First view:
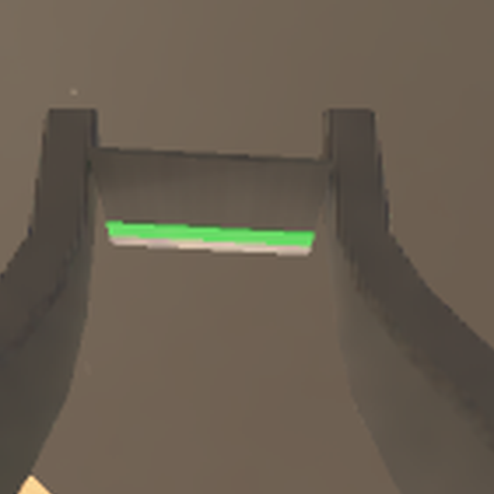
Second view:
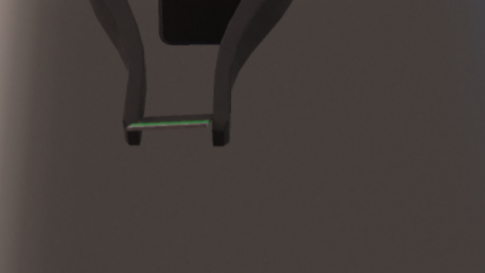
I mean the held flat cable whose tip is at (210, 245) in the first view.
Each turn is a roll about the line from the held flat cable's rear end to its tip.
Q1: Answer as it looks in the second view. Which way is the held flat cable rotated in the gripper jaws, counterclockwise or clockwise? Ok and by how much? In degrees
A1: Counterclockwise, 3°
